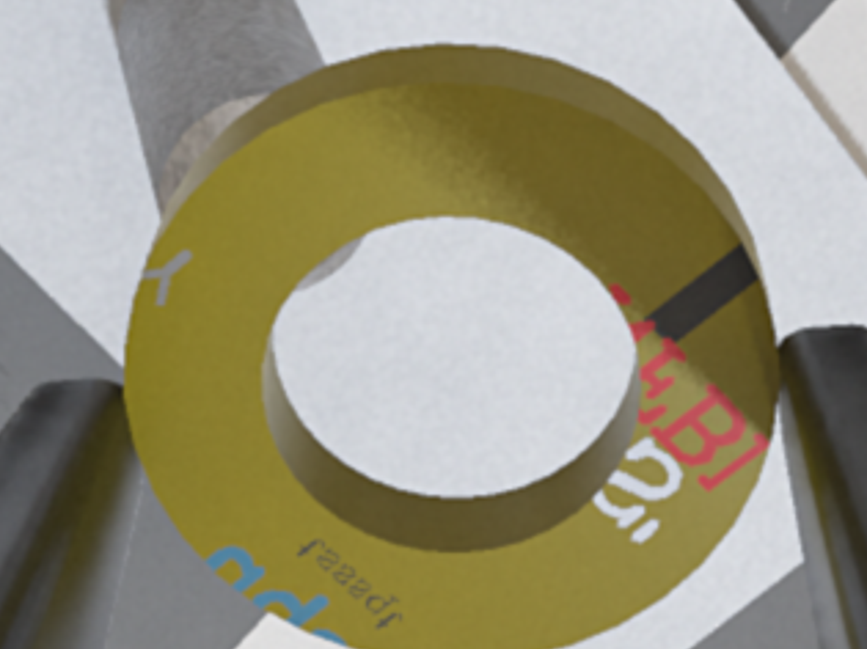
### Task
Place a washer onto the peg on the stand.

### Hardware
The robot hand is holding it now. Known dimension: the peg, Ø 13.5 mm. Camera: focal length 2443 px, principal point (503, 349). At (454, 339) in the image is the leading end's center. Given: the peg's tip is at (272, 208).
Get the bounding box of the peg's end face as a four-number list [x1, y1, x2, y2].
[190, 131, 353, 283]
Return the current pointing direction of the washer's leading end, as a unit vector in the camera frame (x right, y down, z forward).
[0.01, -0.45, 0.89]
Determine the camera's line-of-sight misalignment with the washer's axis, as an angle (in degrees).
27 degrees
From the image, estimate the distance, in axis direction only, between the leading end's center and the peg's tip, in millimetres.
24 mm
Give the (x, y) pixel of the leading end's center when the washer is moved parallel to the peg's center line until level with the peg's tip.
(374, 171)
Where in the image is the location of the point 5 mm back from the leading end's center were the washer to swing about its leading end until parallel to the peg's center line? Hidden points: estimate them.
(474, 381)
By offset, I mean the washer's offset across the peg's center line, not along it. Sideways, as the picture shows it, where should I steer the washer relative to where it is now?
Further left
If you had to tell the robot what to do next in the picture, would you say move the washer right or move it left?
I'd say move it left.
